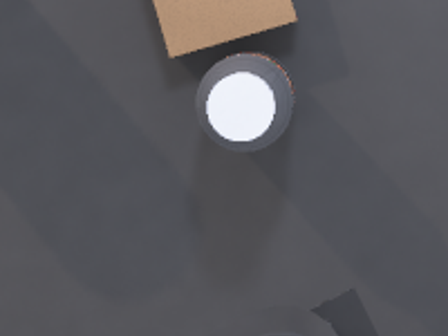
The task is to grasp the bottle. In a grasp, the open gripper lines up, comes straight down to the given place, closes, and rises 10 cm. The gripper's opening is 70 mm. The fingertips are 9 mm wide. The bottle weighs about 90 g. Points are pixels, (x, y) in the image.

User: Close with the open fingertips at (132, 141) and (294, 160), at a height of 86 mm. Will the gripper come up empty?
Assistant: Yes.
